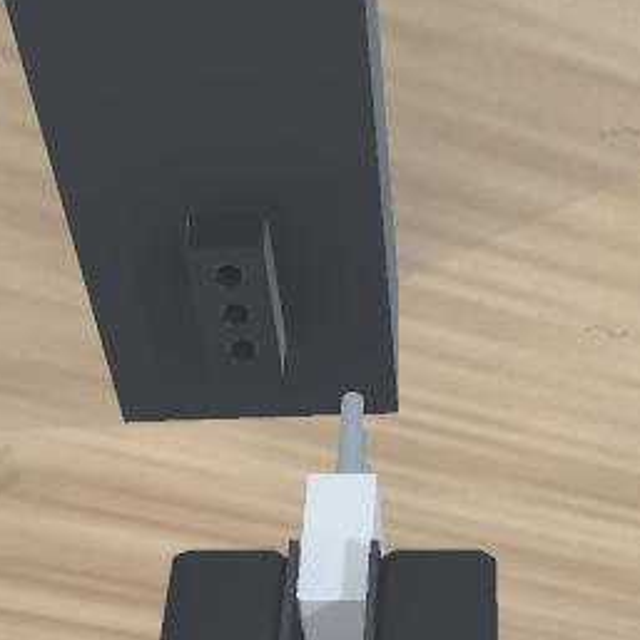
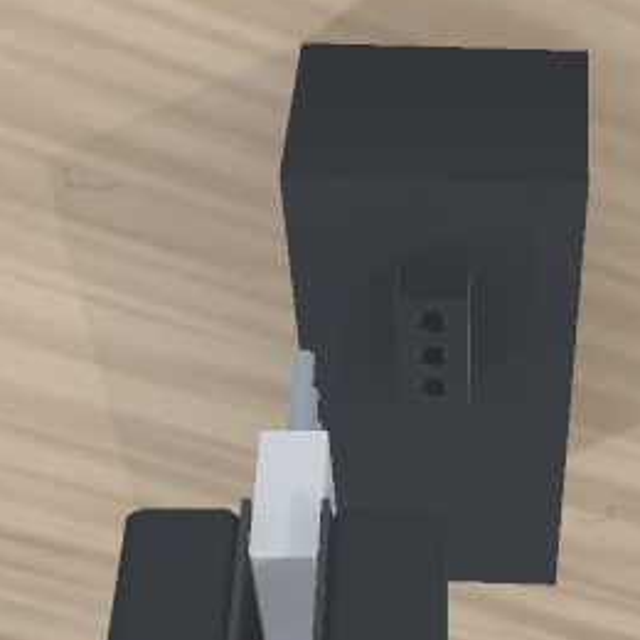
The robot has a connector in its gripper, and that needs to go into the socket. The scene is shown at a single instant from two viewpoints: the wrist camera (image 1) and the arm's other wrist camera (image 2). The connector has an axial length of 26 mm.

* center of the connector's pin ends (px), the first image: (357, 434)
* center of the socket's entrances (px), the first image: (235, 316)
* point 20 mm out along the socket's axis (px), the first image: (223, 471)
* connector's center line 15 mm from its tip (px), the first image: (347, 556)
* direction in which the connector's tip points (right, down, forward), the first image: [0.00, -0.80, 0.60]
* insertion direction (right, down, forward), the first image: [-0.05, -0.80, 0.60]
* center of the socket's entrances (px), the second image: (432, 358)
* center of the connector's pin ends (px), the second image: (308, 392)
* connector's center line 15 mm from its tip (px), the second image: (299, 513)
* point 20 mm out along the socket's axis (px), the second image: (421, 508)
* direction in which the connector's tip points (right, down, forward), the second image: [0.00, -0.80, 0.60]
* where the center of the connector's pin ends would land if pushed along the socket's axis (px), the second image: (319, 314)
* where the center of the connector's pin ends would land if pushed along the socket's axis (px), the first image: (358, 355)
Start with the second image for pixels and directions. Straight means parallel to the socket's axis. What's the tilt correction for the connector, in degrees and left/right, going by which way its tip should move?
2.6° right
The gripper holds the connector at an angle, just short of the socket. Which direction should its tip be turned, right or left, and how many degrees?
Right, 2.6 degrees
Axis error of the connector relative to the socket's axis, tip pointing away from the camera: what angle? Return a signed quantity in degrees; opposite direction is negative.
0.3
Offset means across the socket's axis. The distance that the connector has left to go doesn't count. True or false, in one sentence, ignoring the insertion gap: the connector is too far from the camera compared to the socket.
False, it is not too far from the camera.
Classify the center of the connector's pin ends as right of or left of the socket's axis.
left
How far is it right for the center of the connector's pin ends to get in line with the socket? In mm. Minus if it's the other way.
12.2
